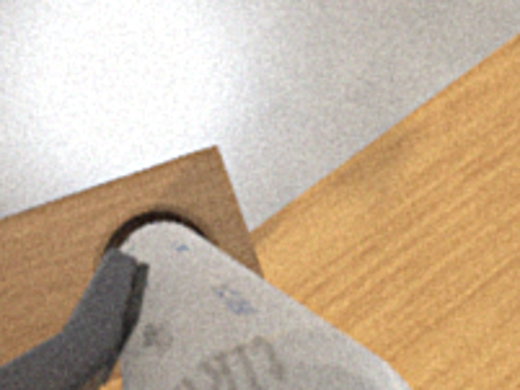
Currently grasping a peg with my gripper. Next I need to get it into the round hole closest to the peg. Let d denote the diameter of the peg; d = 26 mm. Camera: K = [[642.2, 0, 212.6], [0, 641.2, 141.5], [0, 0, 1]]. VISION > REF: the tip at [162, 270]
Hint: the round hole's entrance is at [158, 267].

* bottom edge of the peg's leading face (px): [162, 311]
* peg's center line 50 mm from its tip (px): [184, 308]
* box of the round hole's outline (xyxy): [100, 210, 215, 325]
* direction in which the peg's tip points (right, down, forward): [-0.16, 0.05, 0.99]

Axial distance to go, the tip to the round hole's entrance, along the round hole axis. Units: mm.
Unclear when looking along the axis: probably 0 to 13 mm. A side view would settle it.
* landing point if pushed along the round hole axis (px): [162, 269]
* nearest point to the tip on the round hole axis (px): [159, 269]
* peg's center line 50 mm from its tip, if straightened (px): [184, 308]
